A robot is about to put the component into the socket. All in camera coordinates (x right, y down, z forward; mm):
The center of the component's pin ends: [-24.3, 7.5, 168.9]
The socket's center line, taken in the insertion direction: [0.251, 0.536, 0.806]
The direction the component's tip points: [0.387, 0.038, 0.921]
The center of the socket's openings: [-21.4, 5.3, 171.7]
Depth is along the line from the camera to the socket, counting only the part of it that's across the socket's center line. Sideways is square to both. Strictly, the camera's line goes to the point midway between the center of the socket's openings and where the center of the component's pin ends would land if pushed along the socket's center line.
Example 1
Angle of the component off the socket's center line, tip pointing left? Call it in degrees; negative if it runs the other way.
-24.2
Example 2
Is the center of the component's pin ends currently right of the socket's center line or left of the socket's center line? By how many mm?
4.0 mm left
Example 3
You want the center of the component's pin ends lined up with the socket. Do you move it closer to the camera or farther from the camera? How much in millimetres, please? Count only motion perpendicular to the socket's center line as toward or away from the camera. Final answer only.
1.4 mm farther
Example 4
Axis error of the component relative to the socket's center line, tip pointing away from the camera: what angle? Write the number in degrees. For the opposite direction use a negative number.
19.4
